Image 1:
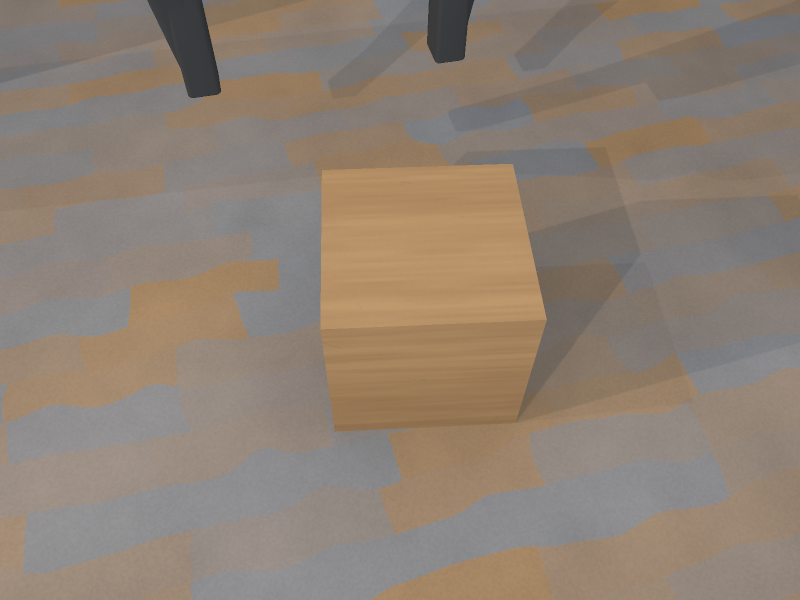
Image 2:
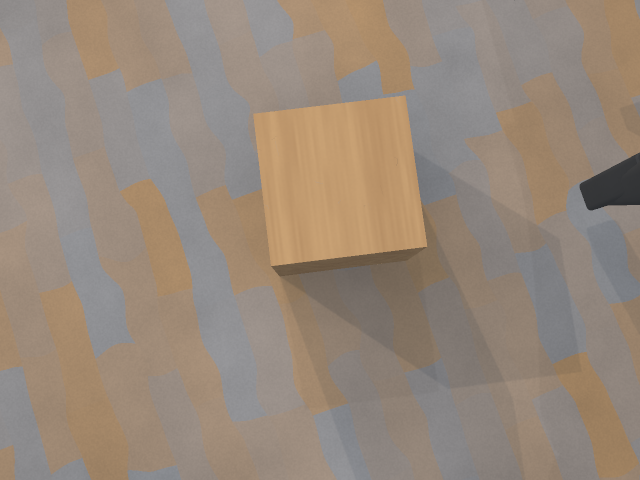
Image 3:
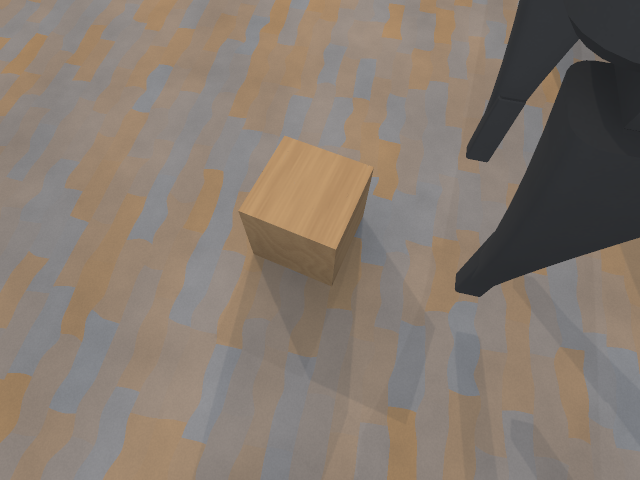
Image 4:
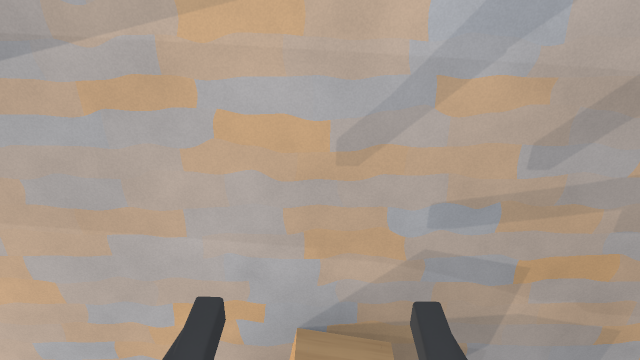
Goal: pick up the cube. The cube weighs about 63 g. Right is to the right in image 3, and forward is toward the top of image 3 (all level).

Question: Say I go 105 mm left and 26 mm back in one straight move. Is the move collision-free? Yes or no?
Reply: No
